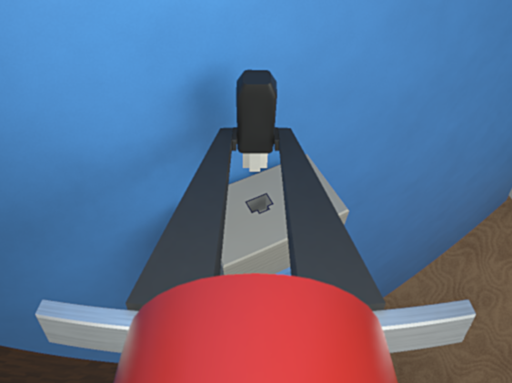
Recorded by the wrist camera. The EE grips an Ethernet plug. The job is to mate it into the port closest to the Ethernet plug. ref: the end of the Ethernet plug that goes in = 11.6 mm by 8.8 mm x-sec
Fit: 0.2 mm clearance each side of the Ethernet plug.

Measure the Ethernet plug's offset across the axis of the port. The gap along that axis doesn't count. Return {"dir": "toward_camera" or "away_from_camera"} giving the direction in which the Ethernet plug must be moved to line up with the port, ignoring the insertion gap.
{"dir": "toward_camera"}
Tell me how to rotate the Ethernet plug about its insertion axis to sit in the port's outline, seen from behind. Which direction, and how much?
Counterclockwise, 26 degrees
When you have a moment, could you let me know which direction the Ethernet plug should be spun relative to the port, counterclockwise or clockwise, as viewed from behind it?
Counterclockwise
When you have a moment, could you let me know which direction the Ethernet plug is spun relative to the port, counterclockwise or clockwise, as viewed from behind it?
Clockwise
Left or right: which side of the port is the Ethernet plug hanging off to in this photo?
left
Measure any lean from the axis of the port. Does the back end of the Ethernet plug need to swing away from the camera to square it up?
Yes
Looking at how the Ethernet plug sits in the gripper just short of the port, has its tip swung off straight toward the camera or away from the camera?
Its tip has swung 2° away from the camera.
